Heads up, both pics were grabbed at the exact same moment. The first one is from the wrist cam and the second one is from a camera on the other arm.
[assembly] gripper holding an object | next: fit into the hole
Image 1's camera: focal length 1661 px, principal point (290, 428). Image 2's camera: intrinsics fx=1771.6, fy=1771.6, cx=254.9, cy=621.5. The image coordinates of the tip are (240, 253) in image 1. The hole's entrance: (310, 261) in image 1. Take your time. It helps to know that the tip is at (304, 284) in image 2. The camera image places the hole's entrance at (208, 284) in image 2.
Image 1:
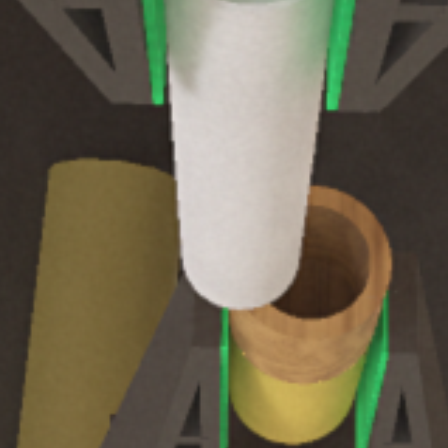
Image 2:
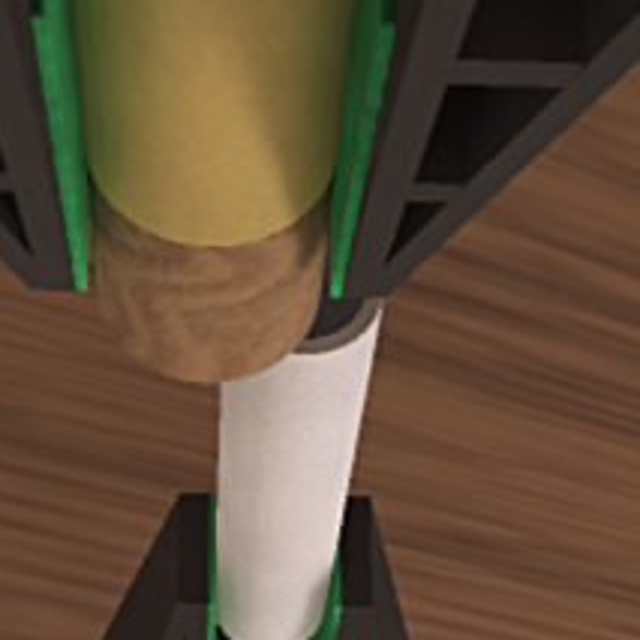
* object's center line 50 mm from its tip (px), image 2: (278, 523)
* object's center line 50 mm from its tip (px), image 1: (246, 67)
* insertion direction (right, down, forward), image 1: [-0.04, 0.23, 0.97]
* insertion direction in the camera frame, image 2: [0.03, -0.37, -0.93]
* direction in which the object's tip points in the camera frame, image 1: [-0.04, 0.23, 0.97]
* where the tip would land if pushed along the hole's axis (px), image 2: (305, 281)
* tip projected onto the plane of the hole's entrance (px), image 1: (240, 254)
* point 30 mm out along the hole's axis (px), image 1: (325, 164)
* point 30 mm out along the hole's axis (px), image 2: (206, 443)
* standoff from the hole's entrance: 0.6 mm
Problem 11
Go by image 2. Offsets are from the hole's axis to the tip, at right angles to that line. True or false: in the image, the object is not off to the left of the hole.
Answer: True
